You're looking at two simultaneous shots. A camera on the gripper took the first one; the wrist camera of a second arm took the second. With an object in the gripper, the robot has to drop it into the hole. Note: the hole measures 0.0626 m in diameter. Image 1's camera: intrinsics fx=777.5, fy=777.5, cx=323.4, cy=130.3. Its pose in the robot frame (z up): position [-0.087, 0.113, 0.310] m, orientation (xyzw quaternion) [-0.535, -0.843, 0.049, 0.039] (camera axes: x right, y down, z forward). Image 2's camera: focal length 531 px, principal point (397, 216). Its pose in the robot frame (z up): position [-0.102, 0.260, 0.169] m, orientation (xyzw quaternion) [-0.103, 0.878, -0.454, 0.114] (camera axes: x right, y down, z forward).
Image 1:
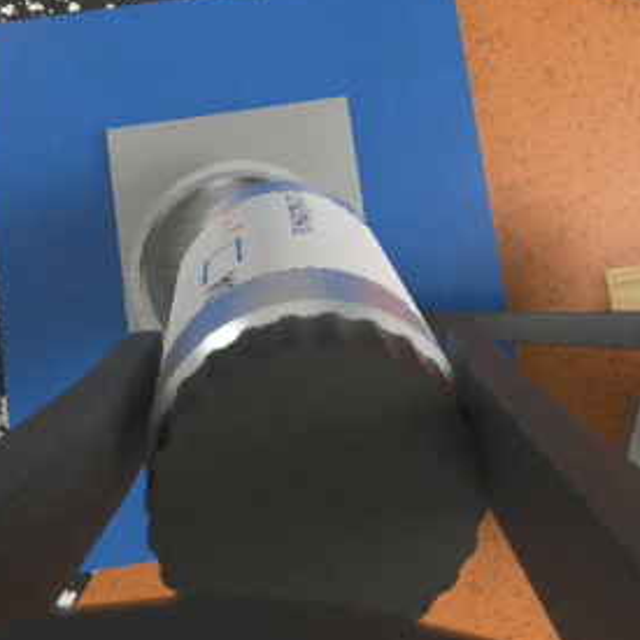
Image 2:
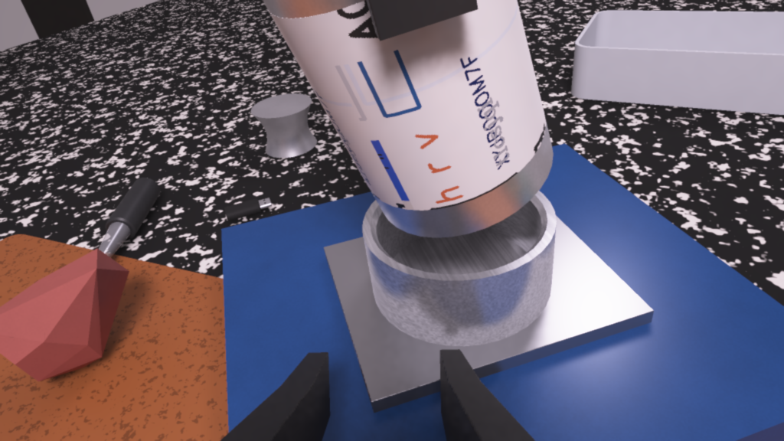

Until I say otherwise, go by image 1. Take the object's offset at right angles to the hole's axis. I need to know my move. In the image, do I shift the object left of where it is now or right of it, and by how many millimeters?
Left of it, 14.2 mm
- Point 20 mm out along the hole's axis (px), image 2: (454, 171)

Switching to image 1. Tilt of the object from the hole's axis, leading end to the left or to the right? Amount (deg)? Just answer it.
Left, 6°

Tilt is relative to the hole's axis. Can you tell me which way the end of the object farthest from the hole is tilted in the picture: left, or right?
Right
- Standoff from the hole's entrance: 2.66 cm
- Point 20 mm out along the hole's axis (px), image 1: (235, 275)
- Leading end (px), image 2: (463, 174)
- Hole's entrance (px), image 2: (456, 216)
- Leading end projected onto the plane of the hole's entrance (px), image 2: (466, 238)
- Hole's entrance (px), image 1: (241, 271)
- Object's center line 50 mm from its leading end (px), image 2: (409, 40)
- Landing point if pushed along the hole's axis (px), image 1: (284, 271)
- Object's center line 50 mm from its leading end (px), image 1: (294, 353)

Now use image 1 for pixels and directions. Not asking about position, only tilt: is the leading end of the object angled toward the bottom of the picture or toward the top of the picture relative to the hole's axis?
Up

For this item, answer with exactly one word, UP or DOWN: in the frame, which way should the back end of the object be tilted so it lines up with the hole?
UP
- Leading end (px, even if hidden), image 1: (281, 277)
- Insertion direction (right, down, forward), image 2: [0.11, 0.82, 0.56]

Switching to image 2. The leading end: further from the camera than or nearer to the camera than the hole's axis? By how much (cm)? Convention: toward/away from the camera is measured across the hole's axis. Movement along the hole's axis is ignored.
Nearer, 1.39 cm

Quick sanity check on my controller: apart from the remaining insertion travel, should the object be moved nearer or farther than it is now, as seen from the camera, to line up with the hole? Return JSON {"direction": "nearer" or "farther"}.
{"direction": "farther"}
